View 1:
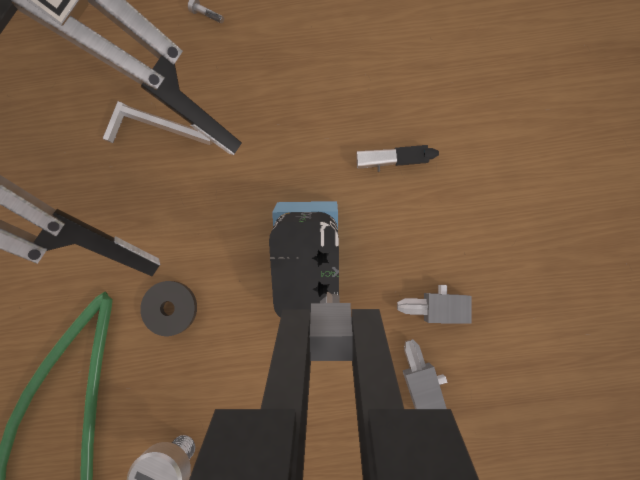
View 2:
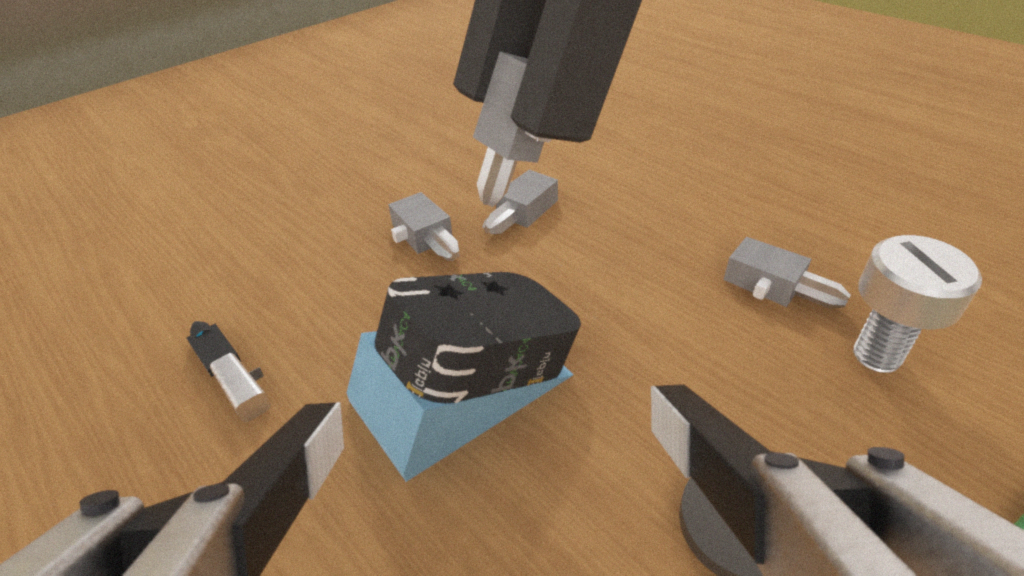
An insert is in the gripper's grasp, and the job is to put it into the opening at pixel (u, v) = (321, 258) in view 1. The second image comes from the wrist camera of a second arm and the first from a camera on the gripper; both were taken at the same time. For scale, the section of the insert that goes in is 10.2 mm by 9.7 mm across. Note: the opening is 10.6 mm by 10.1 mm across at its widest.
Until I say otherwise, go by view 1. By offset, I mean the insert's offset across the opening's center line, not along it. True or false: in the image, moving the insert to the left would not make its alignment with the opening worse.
True

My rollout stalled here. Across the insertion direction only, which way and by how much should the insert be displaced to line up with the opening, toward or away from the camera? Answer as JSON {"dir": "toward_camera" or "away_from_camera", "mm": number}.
{"dir": "toward_camera", "mm": 9.2}
